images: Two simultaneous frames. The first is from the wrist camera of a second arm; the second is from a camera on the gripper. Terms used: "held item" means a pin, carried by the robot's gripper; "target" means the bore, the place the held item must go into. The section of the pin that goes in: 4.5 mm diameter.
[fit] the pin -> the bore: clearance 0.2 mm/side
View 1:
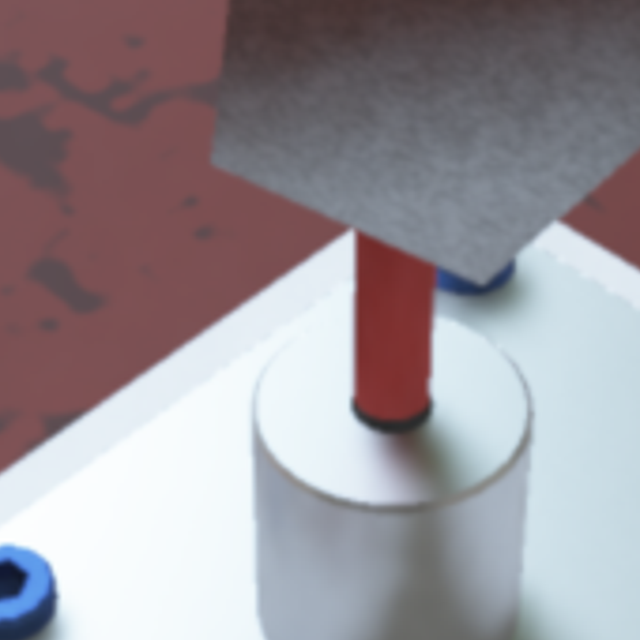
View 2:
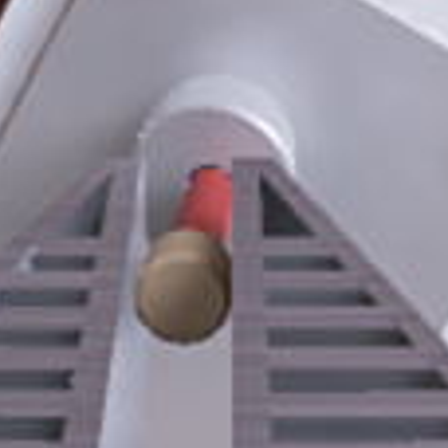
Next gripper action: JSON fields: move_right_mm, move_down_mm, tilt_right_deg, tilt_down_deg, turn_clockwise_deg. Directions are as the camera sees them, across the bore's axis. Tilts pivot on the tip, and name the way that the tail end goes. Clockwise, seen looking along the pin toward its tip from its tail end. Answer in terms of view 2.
{"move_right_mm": 0.0, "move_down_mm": 0.0, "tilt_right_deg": 0, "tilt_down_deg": 0, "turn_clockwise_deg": 0}
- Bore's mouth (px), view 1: (392, 404)
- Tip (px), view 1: (391, 390)
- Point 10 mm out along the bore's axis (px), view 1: (394, 277)
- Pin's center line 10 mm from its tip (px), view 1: (394, 263)
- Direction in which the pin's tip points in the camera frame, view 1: [-0.02, 0.73, 0.68]
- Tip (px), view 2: (209, 191)
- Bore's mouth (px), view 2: (209, 189)
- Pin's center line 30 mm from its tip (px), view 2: (183, 294)
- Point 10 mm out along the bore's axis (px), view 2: (203, 217)
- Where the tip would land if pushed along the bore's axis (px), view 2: (209, 189)
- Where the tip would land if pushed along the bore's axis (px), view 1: (391, 403)
